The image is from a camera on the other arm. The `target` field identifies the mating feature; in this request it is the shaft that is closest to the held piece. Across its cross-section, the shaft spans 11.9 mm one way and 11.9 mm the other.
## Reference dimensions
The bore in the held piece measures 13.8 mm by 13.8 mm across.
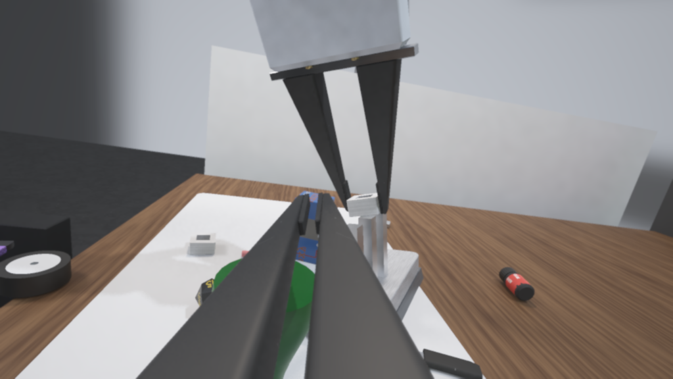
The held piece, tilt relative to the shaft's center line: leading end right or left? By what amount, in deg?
7° right

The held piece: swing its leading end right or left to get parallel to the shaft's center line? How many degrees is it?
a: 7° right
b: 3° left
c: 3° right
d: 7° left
d

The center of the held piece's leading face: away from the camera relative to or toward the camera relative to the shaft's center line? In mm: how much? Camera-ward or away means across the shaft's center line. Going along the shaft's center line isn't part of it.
Hard to tell from this view: probably between 8 mm toward and 8 mm away. I'd look again from closer, or from another side.

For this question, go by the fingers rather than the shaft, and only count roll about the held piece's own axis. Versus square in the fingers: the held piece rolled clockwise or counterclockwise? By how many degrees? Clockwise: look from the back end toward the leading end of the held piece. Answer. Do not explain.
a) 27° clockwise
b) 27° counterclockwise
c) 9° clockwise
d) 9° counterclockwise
d

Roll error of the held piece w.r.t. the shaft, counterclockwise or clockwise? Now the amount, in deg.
9° counterclockwise

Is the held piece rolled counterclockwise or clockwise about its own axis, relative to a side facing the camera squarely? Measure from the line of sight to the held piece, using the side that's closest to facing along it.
Clockwise

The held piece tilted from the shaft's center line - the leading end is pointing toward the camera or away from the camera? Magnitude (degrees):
2° toward

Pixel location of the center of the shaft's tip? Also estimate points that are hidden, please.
[367, 216]

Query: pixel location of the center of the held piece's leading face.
[366, 212]

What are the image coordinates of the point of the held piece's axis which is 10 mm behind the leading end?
[365, 201]

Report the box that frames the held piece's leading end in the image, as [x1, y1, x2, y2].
[348, 208, 383, 217]

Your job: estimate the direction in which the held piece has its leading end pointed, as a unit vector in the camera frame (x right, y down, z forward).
[0.16, 0.98, 0.09]

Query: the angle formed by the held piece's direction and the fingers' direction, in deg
23

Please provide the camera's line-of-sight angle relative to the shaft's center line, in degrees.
76

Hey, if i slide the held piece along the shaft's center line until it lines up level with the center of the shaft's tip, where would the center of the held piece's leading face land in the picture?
[367, 217]

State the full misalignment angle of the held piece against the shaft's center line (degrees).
7
